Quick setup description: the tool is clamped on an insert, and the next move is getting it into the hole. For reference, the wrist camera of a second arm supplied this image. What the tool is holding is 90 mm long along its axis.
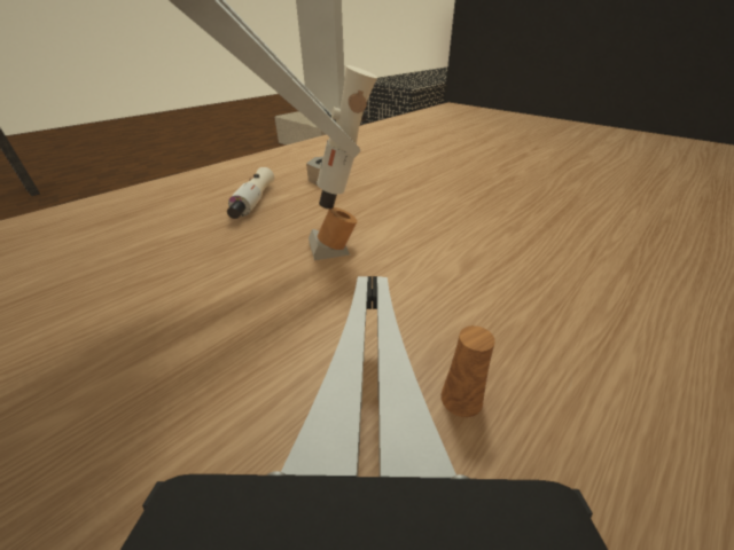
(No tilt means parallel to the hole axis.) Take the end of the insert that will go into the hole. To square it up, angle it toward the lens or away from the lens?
Toward the lens
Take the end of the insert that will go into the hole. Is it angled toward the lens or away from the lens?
Away from the lens
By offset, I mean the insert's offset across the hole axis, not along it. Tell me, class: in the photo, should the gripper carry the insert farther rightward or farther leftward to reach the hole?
It should carry it farther rightward.
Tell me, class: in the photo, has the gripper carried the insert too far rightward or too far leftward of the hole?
It has carried it too far leftward.
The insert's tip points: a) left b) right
b
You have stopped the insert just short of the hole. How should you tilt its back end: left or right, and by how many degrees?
Right, 8°
